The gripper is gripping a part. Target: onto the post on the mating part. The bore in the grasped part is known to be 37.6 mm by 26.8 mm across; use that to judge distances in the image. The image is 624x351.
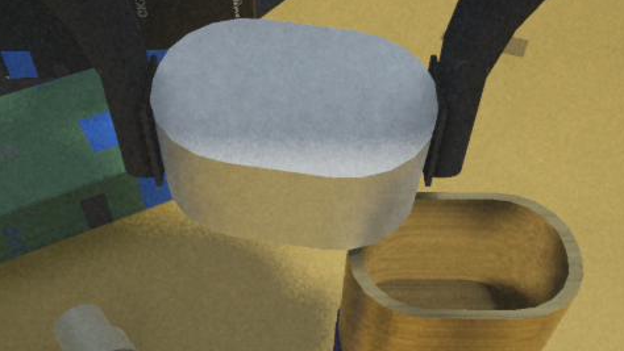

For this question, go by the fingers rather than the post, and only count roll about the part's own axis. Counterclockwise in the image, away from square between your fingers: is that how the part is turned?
No

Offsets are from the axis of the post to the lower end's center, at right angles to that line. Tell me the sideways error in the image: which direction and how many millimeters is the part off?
Left, 28 mm

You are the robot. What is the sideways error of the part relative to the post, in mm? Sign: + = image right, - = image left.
-28 mm

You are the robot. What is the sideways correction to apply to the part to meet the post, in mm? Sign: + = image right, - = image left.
+28 mm

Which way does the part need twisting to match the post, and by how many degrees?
Counterclockwise, 9°

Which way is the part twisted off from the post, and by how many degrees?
Clockwise, 9°

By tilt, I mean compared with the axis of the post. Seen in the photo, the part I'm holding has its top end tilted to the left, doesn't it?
No

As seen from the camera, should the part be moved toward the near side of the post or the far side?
near

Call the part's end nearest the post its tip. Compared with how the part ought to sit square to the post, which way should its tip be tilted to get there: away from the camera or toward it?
Toward it

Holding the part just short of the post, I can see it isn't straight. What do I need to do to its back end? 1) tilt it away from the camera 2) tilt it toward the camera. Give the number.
1
